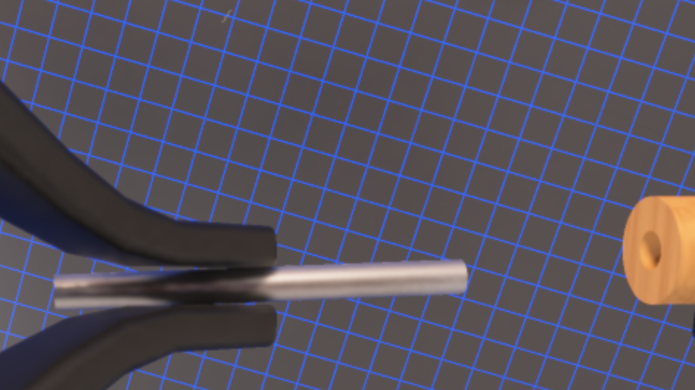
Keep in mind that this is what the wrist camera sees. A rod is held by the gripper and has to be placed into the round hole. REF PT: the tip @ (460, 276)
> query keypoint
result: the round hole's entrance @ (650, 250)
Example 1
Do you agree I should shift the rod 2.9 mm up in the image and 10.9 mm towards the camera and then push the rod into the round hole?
Yes. It's already straight, so go ahead.
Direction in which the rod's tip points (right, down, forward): [0.99, -0.04, 0.12]
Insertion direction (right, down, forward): [0.99, -0.01, 0.13]
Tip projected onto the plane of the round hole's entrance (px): (604, 274)
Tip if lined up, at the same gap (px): (495, 251)
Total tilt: 2°
